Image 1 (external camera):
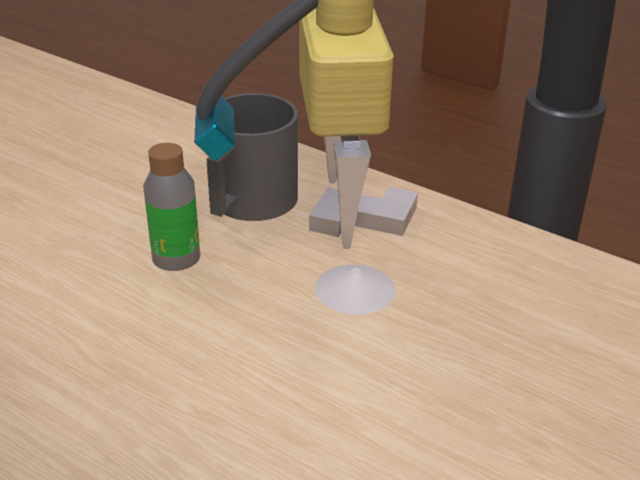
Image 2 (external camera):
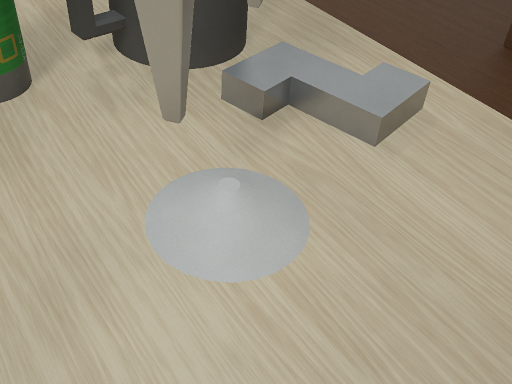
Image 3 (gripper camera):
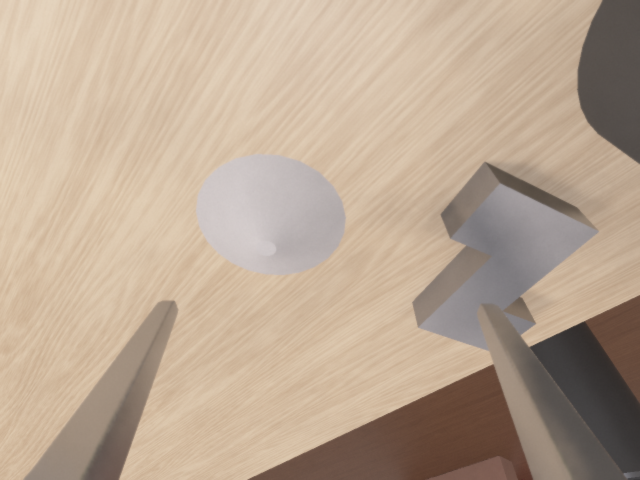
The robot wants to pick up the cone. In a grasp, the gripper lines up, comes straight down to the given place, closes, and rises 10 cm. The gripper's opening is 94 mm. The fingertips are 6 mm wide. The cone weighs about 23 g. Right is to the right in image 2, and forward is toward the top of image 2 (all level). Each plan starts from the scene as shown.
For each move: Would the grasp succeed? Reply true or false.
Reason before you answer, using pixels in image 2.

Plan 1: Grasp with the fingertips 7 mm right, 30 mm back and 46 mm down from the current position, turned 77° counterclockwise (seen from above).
Open fingertips: (136, 156) and (343, 240)
Their height above the table: 15 mm
Way in: clear.
The fingers overlap it by 3 mm from their tips.
They meet a corner or a slope.
That's too steep for friction to hold.
Answer: false

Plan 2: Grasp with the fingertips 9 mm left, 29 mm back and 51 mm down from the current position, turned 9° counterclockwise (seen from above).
Open fingertips: (164, 291) and (211, 134)
Their height above the table: 10 mm
Way in: clear.
The fingers overlap it by 4 mm from their tips.
They meet a corner or a slope.
That's too steep for friction to hold.
Answer: false
